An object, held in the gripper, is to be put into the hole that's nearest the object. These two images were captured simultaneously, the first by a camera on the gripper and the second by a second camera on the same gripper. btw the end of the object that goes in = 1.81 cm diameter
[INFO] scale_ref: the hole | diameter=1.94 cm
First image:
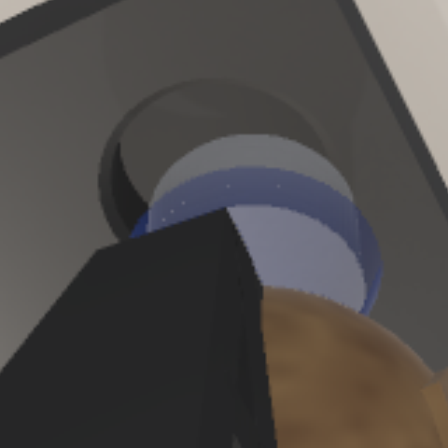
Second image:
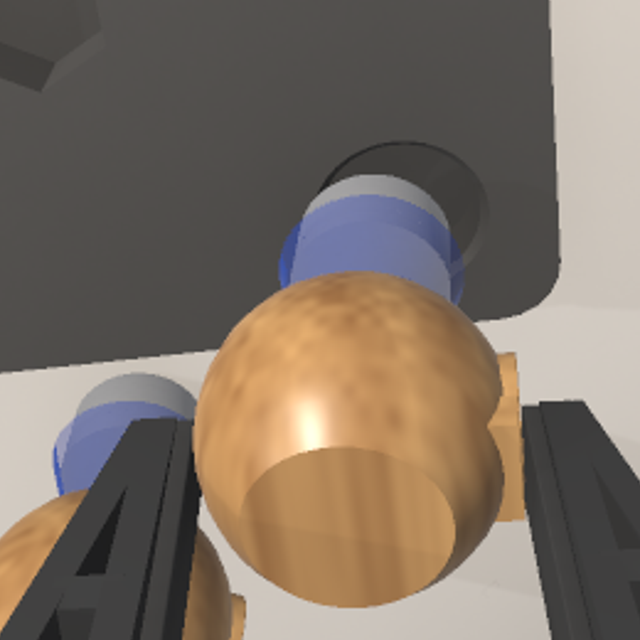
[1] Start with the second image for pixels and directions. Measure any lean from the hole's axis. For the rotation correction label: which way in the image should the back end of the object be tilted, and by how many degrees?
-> Right, 5°

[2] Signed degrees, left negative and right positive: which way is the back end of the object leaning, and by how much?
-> -5°

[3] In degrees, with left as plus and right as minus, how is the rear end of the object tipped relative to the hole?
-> +5°

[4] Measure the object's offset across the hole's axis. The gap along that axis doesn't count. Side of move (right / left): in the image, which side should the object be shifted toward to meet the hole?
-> Right

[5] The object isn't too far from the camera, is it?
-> Yes, it is.

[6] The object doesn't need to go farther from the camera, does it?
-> No, it doesn't.

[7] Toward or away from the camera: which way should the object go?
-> Toward the camera
